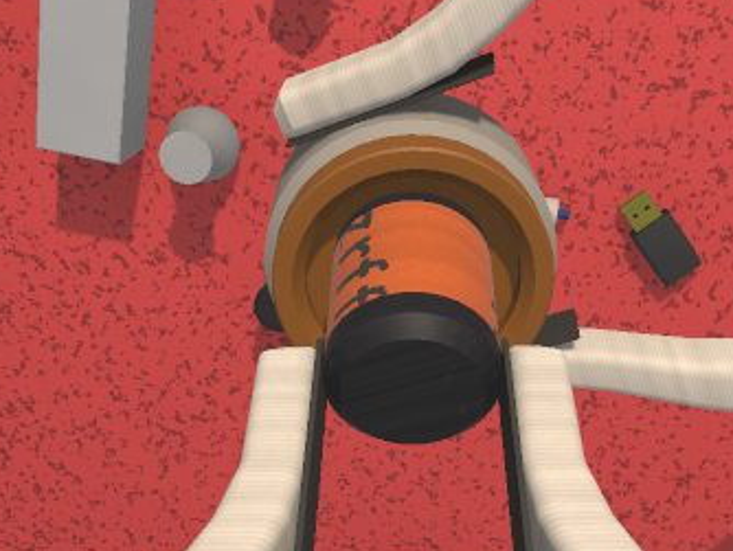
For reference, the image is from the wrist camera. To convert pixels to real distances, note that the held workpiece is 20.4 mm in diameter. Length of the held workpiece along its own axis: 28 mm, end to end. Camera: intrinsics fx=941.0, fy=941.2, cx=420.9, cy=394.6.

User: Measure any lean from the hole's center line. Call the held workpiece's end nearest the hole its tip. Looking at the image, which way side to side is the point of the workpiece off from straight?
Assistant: Right

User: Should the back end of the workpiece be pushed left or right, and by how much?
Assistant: Right, 4°

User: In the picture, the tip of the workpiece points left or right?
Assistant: right

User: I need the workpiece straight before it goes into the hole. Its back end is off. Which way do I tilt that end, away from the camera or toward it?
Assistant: Toward the camera.

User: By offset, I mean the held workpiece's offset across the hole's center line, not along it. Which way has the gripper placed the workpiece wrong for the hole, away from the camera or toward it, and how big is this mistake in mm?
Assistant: Toward the camera, 6.4 mm.
